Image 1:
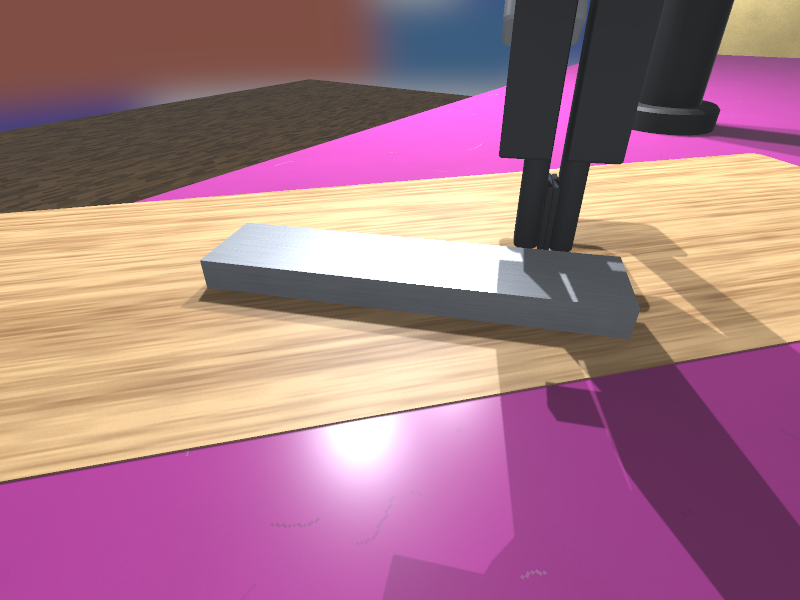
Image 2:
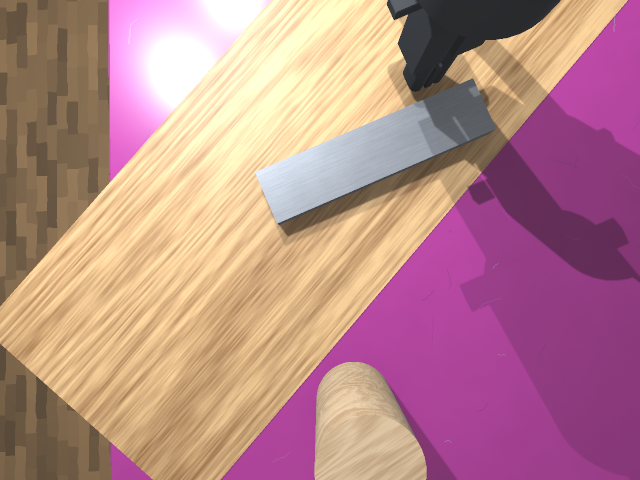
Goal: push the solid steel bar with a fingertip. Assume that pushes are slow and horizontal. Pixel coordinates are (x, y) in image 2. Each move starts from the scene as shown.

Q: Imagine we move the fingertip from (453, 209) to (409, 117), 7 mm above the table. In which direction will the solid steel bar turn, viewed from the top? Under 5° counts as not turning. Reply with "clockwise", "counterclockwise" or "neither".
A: counterclockwise

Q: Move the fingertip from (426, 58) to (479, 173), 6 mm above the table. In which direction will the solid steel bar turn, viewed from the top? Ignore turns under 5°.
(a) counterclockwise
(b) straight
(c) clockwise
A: c

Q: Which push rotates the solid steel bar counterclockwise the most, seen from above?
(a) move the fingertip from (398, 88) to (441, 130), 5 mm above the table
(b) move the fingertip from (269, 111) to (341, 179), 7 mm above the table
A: (b)

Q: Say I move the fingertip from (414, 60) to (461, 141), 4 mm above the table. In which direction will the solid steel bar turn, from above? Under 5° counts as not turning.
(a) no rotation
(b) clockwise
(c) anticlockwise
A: b

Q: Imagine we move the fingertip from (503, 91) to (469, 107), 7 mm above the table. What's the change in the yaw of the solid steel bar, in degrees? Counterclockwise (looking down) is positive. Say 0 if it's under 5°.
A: 0

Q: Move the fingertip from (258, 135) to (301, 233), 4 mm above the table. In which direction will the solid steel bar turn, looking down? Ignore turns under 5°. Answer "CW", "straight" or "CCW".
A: CCW

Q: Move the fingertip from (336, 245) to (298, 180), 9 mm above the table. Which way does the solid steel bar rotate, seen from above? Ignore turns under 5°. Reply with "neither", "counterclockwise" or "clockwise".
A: clockwise

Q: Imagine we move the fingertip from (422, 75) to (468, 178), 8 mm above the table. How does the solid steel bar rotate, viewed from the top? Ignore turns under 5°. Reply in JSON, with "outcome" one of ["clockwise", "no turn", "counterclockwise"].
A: {"outcome": "clockwise"}
